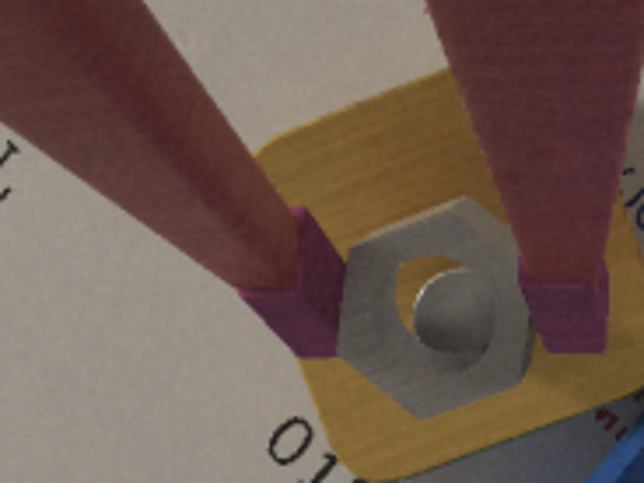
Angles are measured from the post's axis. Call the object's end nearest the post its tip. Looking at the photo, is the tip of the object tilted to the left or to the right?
To the right.
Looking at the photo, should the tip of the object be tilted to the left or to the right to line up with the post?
To the left.
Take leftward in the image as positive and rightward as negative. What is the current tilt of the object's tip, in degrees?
-4°
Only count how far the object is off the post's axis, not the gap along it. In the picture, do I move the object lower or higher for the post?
Move it lower in the picture.
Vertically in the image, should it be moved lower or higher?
Lower
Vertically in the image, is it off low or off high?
High
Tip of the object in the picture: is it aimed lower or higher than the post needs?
higher
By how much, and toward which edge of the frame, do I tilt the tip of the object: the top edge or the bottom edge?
10° toward the bottom edge
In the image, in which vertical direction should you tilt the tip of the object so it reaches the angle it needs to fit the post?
Down
